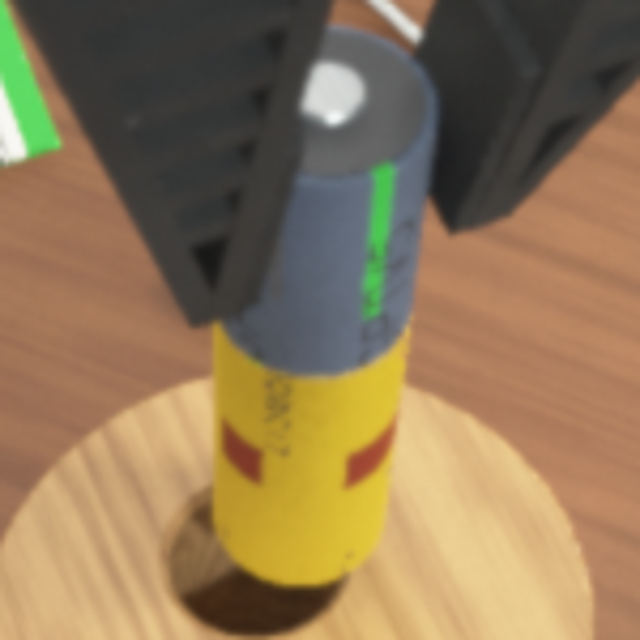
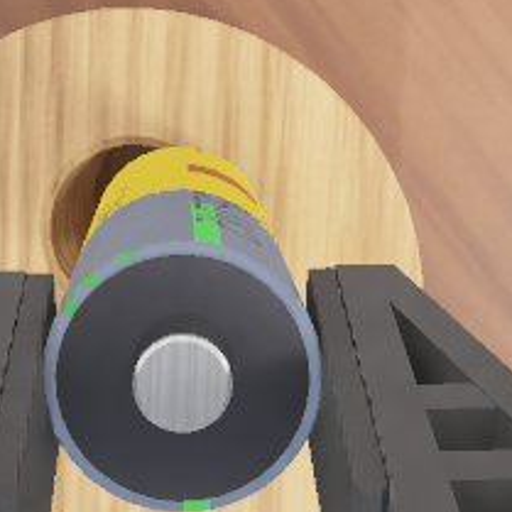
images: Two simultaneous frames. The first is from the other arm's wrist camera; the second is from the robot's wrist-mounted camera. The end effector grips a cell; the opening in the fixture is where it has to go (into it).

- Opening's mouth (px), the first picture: (255, 555)
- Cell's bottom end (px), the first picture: (299, 512)
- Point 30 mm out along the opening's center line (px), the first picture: (238, 397)
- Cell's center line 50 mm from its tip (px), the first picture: (319, 214)
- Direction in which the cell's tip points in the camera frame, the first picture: [-0.05, 0.43, 0.90]
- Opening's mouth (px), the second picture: (132, 230)
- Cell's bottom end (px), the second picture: (179, 230)
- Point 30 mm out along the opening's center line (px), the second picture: (100, 270)
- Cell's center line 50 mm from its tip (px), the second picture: (181, 330)
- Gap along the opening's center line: 4.1 mm
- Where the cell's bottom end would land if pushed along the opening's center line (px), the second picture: (182, 226)
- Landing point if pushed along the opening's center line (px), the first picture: (300, 532)
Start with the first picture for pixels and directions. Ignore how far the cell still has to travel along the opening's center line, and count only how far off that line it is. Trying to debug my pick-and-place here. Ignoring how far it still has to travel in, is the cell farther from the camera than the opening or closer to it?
Farther
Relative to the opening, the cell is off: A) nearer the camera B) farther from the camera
B
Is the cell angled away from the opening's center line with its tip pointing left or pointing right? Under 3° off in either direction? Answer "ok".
Left
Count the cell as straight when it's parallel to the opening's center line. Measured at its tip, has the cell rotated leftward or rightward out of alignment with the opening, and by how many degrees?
Leftward, 4°
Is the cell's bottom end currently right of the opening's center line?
Yes
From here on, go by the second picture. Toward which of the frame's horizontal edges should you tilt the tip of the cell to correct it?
Toward the bottom edge
